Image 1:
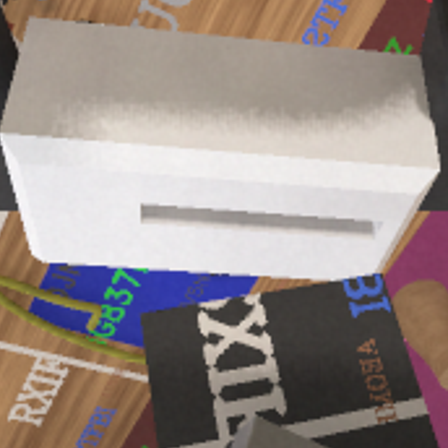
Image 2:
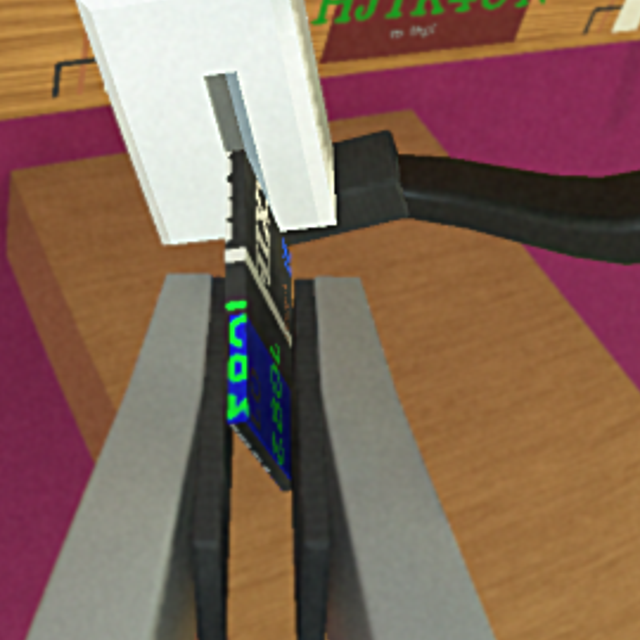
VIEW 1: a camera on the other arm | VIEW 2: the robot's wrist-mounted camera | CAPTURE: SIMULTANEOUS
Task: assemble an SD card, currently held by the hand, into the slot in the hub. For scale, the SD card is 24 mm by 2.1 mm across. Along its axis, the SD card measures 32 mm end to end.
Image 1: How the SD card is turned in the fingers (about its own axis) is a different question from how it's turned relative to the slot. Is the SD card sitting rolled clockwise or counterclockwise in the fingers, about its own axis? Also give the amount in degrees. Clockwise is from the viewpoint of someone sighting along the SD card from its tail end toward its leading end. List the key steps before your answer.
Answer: Across its leading end, its midline runs from (140, 316) to (379, 276)
Square in the fingers, that would run from (142, 304) to (370, 288)
So it's rolled about 14° counterclockwise
Answer: counterclockwise, 14 deg
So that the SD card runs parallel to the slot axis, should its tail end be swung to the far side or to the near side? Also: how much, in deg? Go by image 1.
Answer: near side, 2 deg
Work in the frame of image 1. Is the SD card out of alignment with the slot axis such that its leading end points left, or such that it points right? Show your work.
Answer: Leading end at (263, 295)
10 mm back along its center line: (287, 396)
If it were straight, that would be at (262, 398)
The difference has a component of 24.3 px right
At about 11.07 px/mm, that's 24.3 / 11.07 = 2.2 mm
Its tail end leans asin(2.2 / 10) = 13° that way, so its leading end points left
Answer: left
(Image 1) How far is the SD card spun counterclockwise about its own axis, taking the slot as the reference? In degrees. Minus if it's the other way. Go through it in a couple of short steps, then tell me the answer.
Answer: Across its leading end, its midline runs from (140, 316) to (379, 276)
Matched to the slot, that would run from (139, 314) to (378, 278)
So it's rolled about 3° counterclockwise
Answer: 3
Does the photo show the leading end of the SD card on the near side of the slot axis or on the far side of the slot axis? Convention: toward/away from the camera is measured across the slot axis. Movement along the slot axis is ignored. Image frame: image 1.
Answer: near side
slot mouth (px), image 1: (262, 222)
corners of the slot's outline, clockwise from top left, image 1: (140, 203), (383, 221), (374, 239), (141, 223)
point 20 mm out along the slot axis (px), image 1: (260, 408)
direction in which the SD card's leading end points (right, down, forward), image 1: [-0.22, -0.83, 0.52]
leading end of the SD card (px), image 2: (260, 205)
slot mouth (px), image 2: (241, 153)
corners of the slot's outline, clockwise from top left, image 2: (203, 76), (236, 71), (275, 221), (245, 224)
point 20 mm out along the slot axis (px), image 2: (235, 271)
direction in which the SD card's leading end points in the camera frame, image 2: [-0.07, -0.83, 0.56]
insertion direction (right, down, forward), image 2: [-0.06, -0.68, 0.73]
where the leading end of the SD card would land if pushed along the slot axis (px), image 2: (261, 149)
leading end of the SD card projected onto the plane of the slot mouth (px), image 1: (264, 209)
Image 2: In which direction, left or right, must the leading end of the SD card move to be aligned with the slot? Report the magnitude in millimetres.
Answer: left, 2.6 mm
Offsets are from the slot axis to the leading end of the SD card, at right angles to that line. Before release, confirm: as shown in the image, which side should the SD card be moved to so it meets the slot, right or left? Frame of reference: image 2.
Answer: Left
